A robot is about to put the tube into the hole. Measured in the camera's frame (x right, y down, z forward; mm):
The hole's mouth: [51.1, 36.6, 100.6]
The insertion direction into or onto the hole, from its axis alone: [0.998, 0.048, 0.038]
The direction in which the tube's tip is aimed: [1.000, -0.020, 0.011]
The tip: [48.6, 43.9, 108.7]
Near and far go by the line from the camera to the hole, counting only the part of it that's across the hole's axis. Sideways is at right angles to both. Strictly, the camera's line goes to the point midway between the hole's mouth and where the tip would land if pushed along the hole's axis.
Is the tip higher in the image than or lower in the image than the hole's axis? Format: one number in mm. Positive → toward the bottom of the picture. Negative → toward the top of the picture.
4.2
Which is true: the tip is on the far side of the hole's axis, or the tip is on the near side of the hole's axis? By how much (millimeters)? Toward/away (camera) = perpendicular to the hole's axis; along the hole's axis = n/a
far side, 10.2 mm
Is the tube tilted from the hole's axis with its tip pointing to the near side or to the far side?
near side
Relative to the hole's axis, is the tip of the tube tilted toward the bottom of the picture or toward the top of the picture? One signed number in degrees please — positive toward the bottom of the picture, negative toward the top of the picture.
-3
